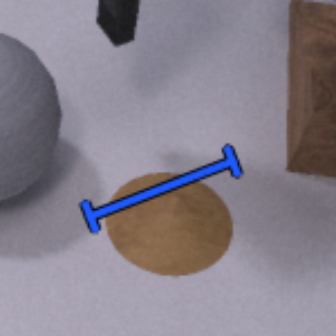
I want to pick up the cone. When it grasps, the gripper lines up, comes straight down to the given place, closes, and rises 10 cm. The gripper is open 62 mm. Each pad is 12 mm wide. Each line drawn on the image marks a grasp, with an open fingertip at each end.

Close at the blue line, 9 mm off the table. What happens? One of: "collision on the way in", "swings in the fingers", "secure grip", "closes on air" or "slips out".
slips out
